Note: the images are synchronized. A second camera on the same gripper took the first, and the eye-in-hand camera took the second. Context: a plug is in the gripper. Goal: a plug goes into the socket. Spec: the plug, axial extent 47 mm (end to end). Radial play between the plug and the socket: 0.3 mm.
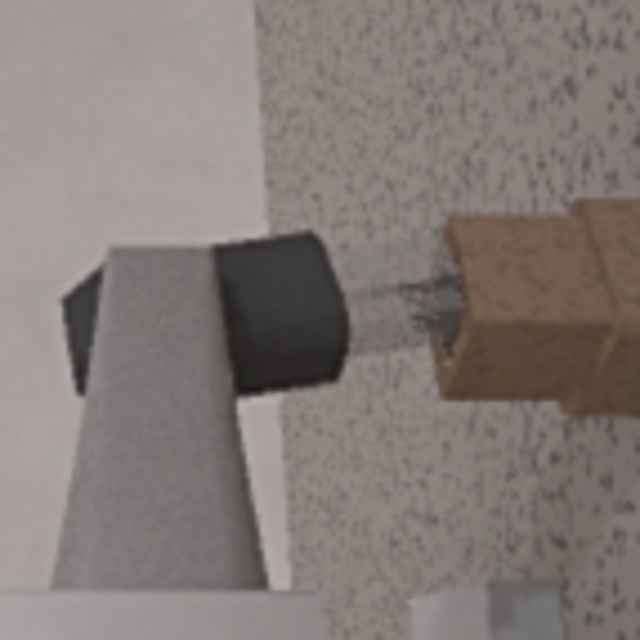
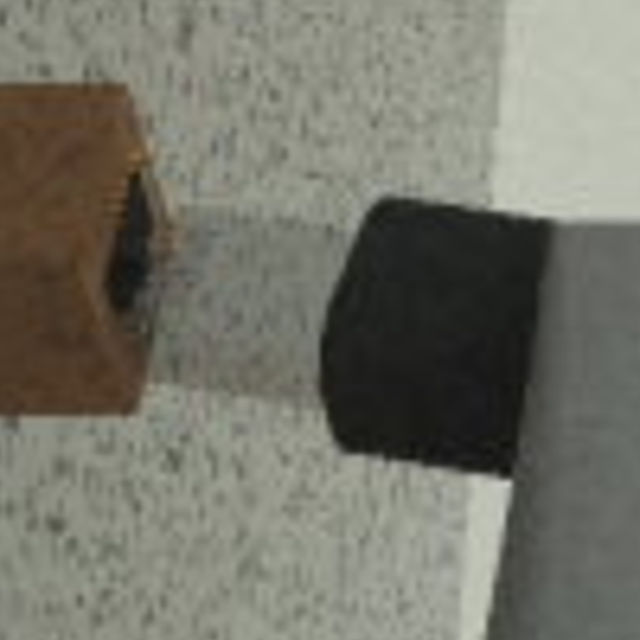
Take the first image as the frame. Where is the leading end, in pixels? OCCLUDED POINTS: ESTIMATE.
(443, 287)
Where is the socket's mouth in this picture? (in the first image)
(446, 308)
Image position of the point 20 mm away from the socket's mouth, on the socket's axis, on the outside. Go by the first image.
(287, 307)
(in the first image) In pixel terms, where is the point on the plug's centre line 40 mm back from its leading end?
(123, 337)
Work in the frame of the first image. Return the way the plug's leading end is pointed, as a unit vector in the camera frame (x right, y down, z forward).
[0.98, -0.15, 0.12]
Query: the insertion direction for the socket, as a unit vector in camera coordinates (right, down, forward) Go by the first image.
[1.00, 0.00, 0.00]
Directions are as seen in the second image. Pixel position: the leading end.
(160, 291)
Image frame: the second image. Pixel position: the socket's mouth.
(130, 250)
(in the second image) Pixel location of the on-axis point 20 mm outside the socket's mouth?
(412, 249)
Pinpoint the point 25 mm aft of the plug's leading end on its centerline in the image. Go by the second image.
(494, 343)
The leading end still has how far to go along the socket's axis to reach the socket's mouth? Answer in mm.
1.2 mm
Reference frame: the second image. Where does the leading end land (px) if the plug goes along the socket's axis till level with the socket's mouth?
(143, 291)
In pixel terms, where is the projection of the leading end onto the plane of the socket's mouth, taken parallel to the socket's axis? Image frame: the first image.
(454, 287)
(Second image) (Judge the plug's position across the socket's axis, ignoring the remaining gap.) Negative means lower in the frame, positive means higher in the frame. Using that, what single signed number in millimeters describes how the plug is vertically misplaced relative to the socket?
-2.9 mm
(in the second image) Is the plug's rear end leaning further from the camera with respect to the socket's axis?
No
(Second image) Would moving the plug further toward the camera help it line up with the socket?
Yes
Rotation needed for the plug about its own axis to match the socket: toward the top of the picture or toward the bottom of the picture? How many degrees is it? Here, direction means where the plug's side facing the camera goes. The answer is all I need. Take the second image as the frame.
0 degrees
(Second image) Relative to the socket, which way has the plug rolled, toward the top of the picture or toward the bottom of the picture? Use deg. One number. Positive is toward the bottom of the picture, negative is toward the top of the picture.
0
